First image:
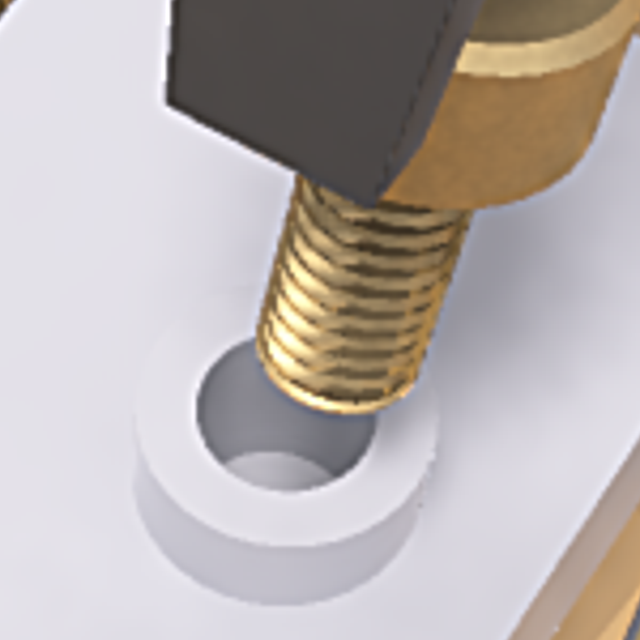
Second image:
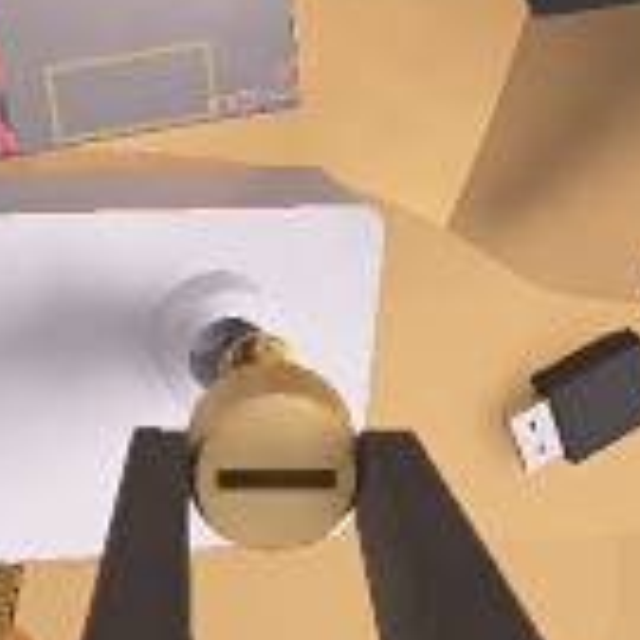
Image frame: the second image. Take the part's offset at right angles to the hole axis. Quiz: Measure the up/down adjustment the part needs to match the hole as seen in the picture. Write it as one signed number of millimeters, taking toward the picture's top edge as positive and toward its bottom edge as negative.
-4 mm
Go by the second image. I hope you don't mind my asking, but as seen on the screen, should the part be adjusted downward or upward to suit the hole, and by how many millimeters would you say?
Downward, 4 mm
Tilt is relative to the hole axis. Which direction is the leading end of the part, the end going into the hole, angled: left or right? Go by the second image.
right
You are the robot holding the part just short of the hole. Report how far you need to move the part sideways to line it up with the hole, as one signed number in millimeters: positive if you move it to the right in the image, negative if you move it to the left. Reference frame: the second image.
-1 mm
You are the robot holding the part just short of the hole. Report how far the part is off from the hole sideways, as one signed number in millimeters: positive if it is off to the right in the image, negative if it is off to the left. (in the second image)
+1 mm
